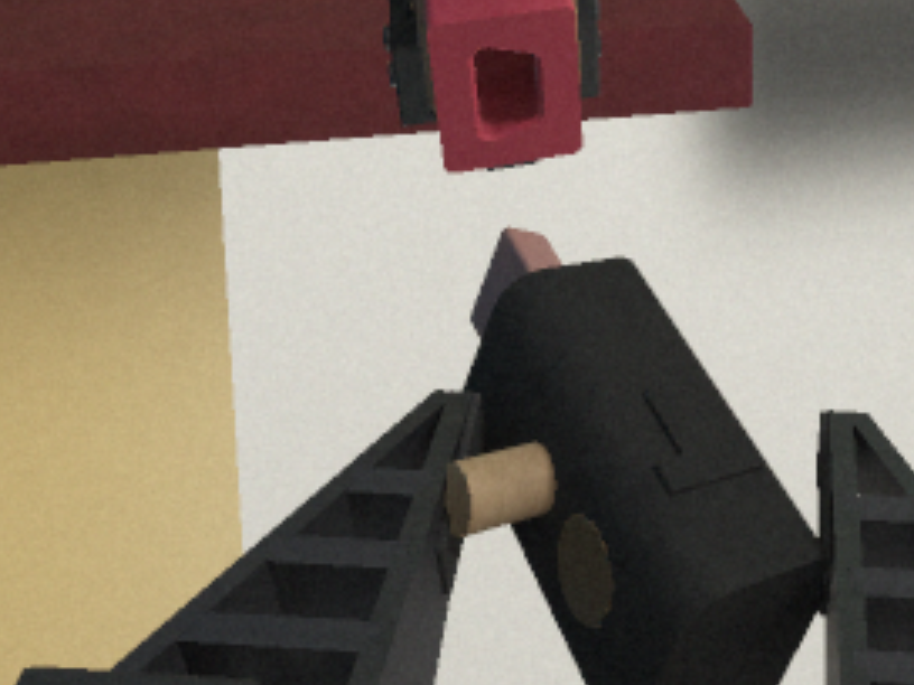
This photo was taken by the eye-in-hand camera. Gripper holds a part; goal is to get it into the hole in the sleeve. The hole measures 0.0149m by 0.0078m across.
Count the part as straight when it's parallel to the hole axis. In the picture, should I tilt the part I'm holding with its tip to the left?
No

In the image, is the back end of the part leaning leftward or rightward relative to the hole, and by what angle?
Rightward, 18.1°

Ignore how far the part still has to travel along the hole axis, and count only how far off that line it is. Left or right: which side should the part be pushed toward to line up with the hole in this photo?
right

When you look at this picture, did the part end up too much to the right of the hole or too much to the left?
left

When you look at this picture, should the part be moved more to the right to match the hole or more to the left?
right

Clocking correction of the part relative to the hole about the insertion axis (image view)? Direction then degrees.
CCW 22.7 deg

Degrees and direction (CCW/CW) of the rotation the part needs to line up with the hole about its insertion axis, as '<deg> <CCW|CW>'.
22.7 CCW

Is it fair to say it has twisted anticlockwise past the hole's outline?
No
